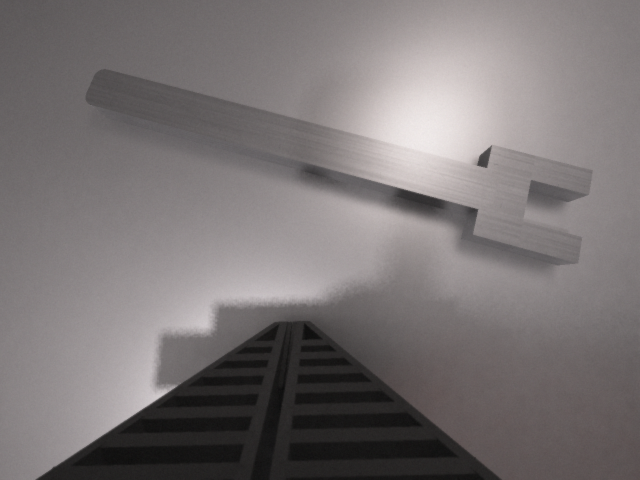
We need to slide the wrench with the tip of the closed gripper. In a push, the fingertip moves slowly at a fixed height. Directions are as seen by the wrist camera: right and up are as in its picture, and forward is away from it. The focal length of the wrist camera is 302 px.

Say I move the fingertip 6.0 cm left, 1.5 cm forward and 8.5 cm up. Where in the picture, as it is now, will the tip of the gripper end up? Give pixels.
(126, 79)

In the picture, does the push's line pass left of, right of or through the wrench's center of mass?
Left of it

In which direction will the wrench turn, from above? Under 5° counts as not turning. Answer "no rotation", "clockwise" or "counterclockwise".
clockwise
